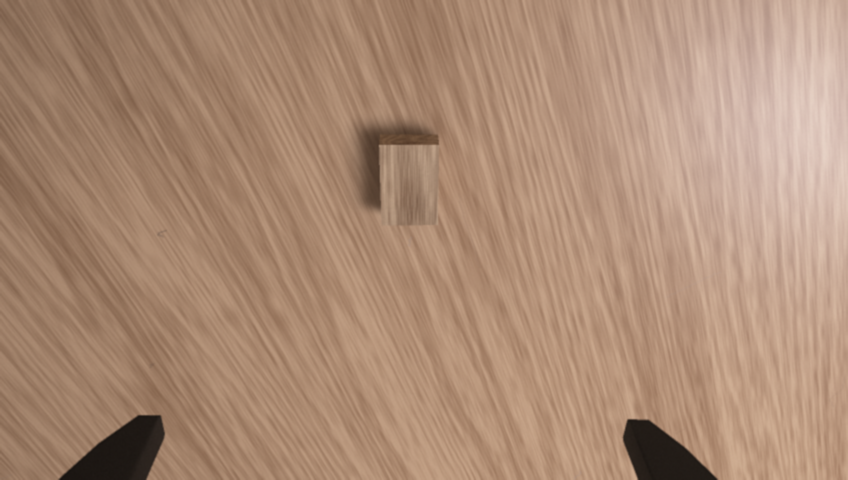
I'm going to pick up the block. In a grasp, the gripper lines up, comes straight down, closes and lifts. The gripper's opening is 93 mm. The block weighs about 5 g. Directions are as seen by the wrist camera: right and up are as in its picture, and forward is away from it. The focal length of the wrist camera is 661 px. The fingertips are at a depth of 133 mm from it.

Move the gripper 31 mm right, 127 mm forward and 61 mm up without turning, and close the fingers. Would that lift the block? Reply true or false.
true

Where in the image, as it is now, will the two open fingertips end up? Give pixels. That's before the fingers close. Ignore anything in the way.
[370, 177] and [605, 182]

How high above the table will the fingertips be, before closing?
3 mm
